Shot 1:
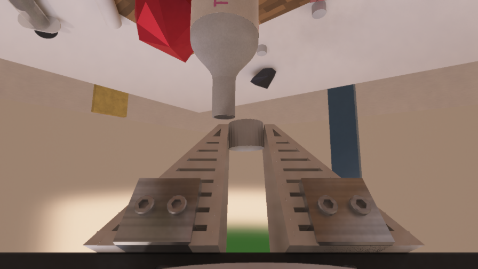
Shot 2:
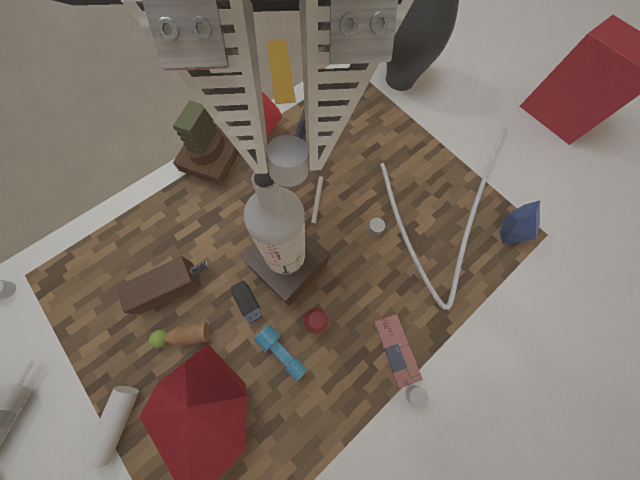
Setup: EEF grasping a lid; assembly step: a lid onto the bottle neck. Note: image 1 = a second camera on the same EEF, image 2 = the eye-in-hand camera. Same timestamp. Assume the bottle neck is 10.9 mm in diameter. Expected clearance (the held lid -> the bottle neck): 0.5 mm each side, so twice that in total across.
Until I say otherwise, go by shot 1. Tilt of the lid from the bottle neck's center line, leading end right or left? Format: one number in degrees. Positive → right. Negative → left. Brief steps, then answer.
Leading end at [245, 124]
10 mm back along its center line: [246, 145]
If it were straight, that would be at [245, 145]
The difference has a component of 0.6 px right
At about 2.22 px/mm, that's 0.6 / 2.22 = 0.3 mm
Its tail end leans asin(0.3 / 10) = 2° that way, so its leading end points left
Answer: -2
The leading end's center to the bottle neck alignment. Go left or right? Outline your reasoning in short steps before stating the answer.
Leading end at [245, 124], bottle neck at [223, 117]
Gap along the axis ≈ 3.3 mm
Pushed straight on, it lands at [245, 117]
Its miss has a component of 22.3 px right
Scale that way ≈ 2.16 px/mm
Offset = 22.3 / 2.16 = 10.3 mm
Answer: Left
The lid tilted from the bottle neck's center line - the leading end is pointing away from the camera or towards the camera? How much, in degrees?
Away, 6°
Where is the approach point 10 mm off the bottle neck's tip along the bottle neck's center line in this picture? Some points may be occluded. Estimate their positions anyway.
[223, 138]
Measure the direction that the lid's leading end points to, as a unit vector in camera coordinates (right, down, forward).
[-0.02, -0.97, 0.24]
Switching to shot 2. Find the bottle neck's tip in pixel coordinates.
[264, 178]
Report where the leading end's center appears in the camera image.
[288, 170]
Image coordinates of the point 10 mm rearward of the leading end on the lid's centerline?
[287, 153]
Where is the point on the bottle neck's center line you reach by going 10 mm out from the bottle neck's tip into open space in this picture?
[260, 163]
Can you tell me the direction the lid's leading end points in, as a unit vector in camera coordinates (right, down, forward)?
[-0.04, 0.42, 0.91]
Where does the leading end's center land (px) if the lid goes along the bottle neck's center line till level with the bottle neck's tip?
[289, 175]
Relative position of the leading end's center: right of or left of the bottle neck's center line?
Right
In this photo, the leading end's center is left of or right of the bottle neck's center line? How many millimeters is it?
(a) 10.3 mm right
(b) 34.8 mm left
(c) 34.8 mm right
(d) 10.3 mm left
a
